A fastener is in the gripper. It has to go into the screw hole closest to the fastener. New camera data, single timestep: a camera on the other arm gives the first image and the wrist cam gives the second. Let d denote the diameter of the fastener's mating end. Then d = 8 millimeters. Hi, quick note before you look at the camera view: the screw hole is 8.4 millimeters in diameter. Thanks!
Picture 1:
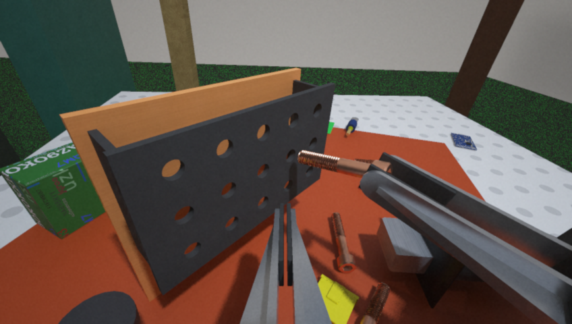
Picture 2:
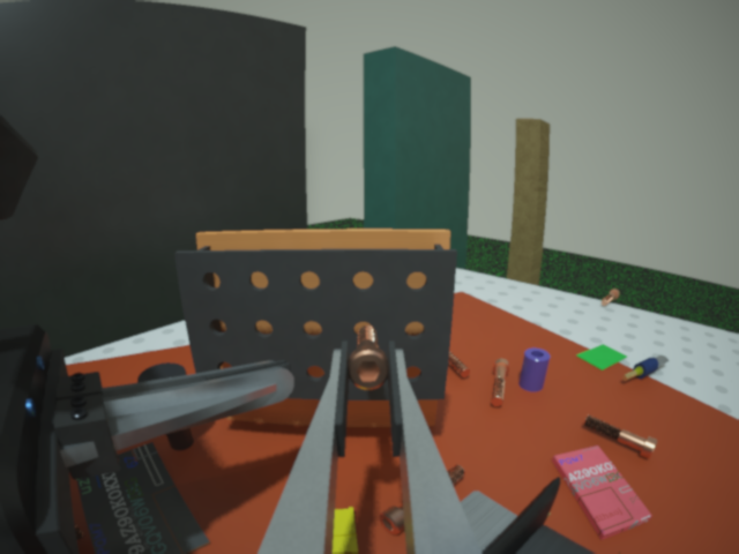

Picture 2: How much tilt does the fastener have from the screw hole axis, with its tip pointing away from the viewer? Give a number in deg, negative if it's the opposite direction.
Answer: +13
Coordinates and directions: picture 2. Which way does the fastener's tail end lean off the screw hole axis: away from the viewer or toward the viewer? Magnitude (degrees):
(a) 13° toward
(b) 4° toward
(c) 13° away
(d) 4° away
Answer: a
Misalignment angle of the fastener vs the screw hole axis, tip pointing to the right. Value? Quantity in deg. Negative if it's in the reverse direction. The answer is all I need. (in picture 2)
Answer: -1
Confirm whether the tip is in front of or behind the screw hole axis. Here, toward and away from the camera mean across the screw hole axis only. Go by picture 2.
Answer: In front
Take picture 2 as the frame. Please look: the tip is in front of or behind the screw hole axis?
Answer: In front
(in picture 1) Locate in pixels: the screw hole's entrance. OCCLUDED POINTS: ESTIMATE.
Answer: [290, 155]
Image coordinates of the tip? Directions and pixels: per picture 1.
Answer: [301, 156]
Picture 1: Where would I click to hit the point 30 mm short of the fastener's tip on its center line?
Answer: [349, 167]
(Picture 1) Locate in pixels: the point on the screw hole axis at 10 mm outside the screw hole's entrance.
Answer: [304, 162]
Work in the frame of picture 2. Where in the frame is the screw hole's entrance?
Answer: [363, 330]
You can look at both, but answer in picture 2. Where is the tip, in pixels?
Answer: [367, 334]
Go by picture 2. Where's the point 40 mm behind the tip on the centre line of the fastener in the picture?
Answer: [368, 362]
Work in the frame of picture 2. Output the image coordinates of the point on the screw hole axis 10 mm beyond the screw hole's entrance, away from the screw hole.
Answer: [362, 341]
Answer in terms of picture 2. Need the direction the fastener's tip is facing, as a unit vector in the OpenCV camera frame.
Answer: [-0.01, -0.08, 1.00]
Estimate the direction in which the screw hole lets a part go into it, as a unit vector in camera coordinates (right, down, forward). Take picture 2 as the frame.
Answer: [0.01, -0.30, 0.96]
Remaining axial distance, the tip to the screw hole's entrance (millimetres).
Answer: 6.4 mm
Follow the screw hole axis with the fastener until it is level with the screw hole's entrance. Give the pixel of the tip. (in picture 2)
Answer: [367, 327]
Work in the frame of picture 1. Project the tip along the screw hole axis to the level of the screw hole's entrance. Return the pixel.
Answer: [292, 152]
